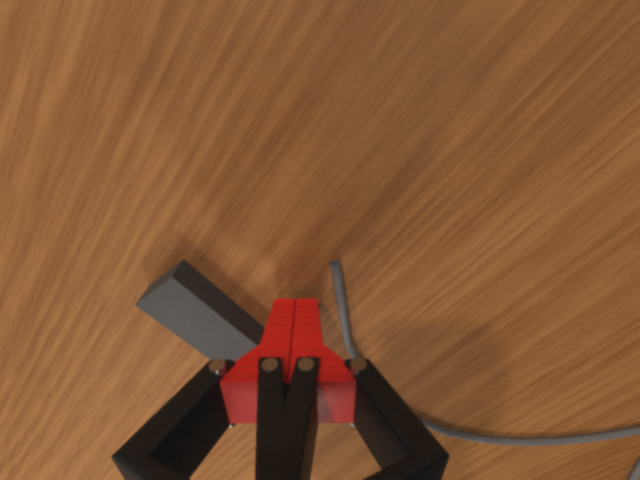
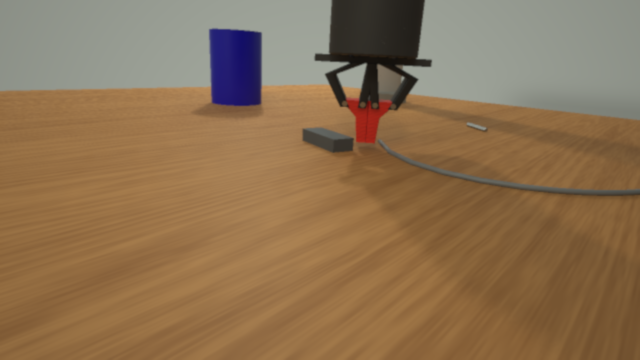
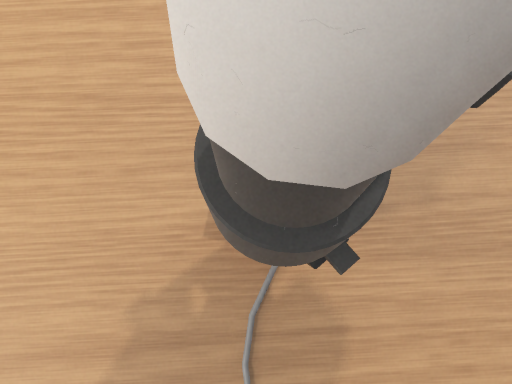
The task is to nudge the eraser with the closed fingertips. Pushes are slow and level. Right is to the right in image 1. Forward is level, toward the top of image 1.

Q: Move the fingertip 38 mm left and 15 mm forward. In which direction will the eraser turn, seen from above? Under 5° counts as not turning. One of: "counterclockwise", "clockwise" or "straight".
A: counterclockwise

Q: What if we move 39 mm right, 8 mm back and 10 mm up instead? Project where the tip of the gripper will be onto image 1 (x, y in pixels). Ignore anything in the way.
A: (400, 352)

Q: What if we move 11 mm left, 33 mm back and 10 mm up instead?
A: (271, 394)

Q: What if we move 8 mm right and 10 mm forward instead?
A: (318, 299)

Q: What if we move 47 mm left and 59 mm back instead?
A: (202, 409)
